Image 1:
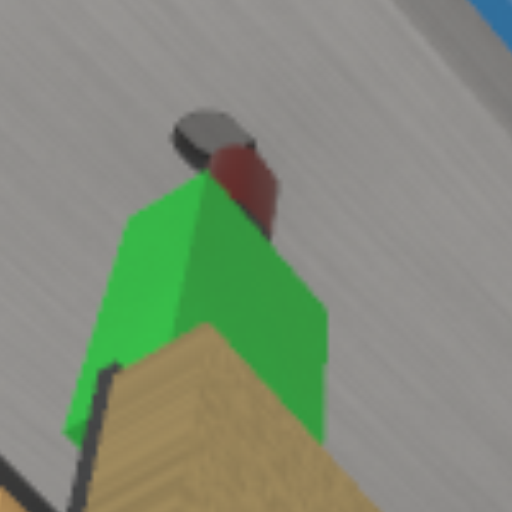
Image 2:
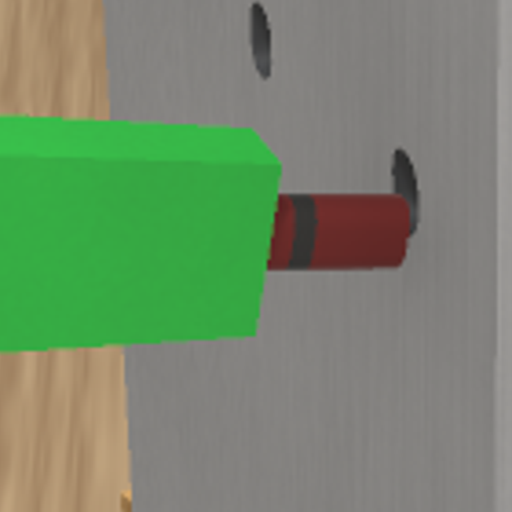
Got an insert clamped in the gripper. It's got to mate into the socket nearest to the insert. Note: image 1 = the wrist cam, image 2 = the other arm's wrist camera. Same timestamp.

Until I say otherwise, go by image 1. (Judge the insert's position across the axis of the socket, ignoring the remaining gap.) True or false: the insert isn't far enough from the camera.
False
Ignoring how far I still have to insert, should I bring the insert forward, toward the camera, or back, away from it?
I should bring it forward.
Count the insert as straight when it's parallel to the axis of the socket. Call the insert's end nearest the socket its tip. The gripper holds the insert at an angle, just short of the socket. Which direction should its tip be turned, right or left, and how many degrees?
Left, 7 degrees
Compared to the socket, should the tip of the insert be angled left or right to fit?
Left.
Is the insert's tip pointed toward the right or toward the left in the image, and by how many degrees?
Toward the right, 7°
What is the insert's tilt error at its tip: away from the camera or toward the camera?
The tip is off by 8° away from the camera.
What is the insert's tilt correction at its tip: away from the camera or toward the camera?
The tip needs 8° toward the camera.
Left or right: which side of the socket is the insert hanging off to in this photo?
right
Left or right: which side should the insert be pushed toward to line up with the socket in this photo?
left
